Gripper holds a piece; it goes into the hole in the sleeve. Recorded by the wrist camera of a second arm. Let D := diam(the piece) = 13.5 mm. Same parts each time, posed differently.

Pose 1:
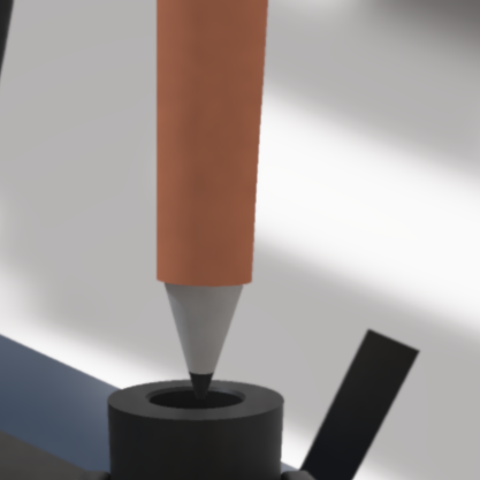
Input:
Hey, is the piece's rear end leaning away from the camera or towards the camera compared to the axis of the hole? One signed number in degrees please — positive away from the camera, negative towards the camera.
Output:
-6
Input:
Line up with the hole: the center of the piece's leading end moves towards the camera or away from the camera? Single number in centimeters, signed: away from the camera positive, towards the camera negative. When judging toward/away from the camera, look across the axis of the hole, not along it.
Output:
0.2

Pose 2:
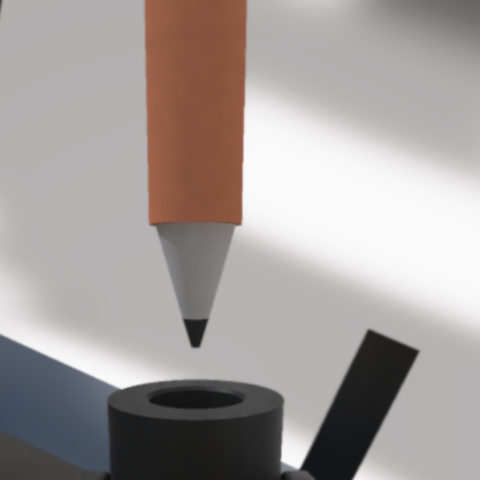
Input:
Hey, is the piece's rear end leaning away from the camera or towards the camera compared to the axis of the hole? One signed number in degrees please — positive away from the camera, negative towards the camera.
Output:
0
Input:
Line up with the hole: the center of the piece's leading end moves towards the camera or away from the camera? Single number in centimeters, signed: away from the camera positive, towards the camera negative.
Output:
0.0

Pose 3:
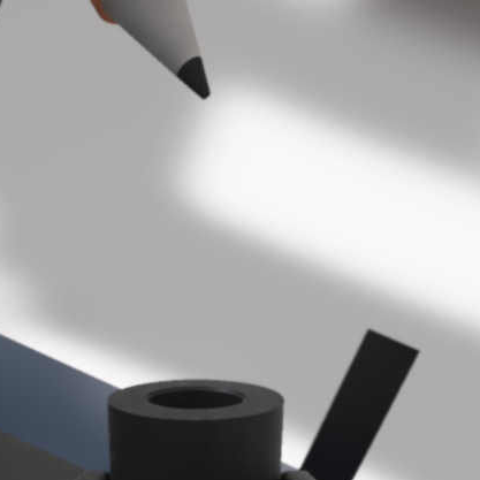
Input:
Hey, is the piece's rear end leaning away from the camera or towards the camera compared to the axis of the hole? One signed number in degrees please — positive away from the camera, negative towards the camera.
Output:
12
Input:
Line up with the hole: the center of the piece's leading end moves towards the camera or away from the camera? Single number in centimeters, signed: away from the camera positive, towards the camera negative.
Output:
-0.1

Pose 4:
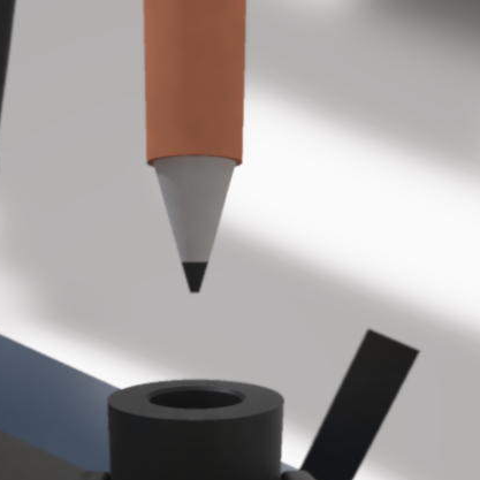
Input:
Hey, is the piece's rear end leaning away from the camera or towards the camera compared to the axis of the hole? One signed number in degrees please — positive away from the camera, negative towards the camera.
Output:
0
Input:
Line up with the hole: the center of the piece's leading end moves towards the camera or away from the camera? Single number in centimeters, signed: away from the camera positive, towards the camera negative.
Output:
0.0

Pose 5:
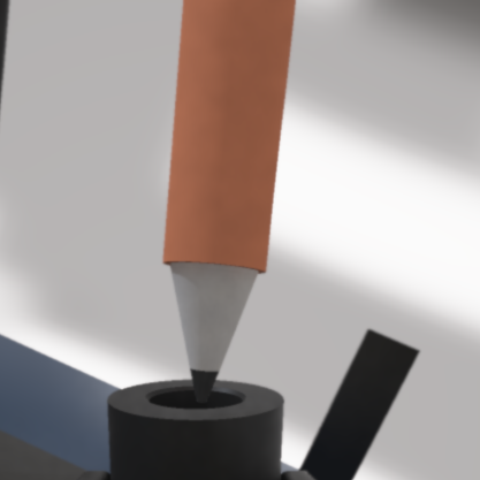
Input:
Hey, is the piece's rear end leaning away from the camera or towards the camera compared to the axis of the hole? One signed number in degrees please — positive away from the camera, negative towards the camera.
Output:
5
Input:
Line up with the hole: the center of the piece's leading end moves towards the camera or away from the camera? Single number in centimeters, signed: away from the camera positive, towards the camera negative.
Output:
1.1

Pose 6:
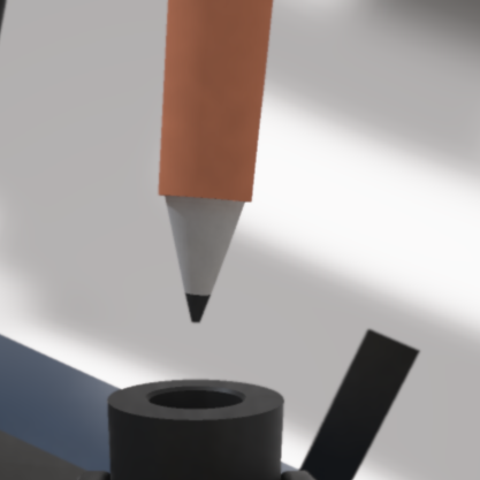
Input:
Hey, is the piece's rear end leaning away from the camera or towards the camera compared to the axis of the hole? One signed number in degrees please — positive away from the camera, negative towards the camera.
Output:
-5
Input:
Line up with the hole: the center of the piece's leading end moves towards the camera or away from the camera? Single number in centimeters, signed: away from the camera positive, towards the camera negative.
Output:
-0.2

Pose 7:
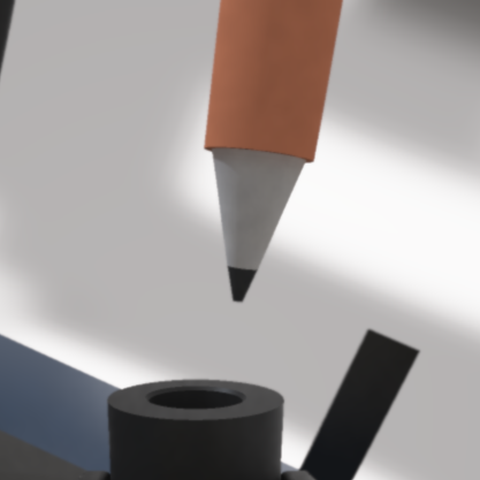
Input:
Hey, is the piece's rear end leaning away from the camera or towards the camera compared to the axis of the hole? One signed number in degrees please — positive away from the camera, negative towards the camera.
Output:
-5
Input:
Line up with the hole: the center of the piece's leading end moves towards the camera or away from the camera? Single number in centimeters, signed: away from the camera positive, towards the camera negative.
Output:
0.9

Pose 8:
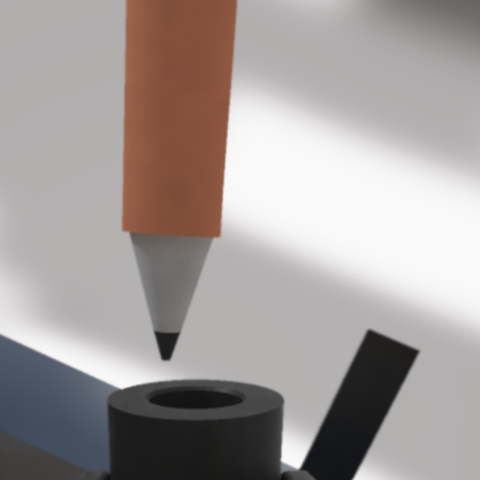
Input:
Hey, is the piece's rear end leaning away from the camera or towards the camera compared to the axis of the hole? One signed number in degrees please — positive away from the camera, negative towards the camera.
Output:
-4
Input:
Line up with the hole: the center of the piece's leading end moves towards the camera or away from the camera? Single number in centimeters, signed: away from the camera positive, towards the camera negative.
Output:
0.3
